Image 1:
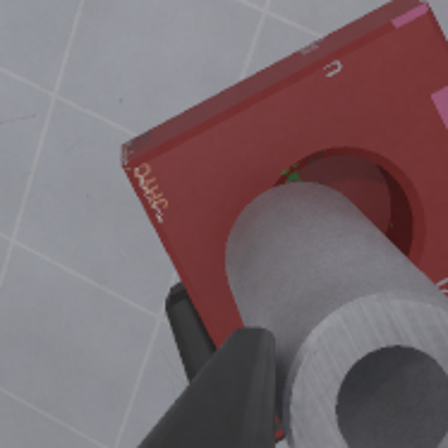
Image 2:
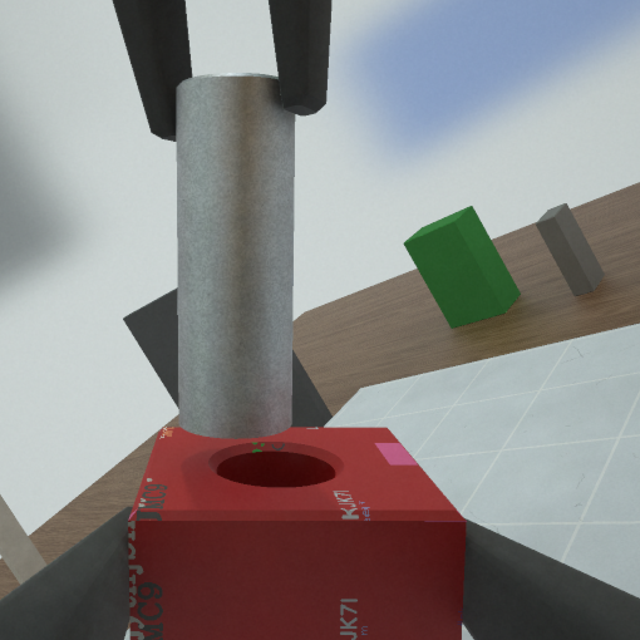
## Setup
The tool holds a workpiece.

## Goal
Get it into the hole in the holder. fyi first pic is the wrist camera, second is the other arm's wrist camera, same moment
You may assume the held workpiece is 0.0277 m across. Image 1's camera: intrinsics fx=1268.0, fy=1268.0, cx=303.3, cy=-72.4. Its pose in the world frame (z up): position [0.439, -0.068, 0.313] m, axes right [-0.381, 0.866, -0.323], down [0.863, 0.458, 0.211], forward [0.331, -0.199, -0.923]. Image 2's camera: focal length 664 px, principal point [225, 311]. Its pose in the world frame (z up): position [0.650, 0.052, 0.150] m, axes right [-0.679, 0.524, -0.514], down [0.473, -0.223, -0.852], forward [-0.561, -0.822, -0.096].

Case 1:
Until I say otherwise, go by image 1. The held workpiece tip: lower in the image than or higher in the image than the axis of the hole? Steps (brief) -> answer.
Leading end at [299, 257], hole at [343, 232]
Gap along the axis ≈ 9.4 mm
Pushed straight in, it lands at [292, 245]
Its miss has a component of 12.1 px down in the image
Scale that way ≈ 5.22 px/mm
Offset = 12.1 / 5.22 = 2.3 mm
Answer: Lower
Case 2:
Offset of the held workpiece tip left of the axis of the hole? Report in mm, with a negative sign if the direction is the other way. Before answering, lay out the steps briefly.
Leading end at [299, 257], hole at [343, 232]
Gap along the axis ≈ 9.4 mm
Pushed straight in, it lands at [292, 245]
Its miss has a component of 50.7 px left
Scale that way ≈ 5.12 px/mm
Offset = 50.7 / 5.12 = 9.9 mm
Answer: +9.9
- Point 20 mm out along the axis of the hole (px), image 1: [363, 255]
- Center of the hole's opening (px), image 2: [275, 462]
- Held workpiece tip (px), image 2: [235, 421]
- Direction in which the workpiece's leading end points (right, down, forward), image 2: [0.00, 0.99, 0.11]
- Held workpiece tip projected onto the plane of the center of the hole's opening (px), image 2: [235, 458]
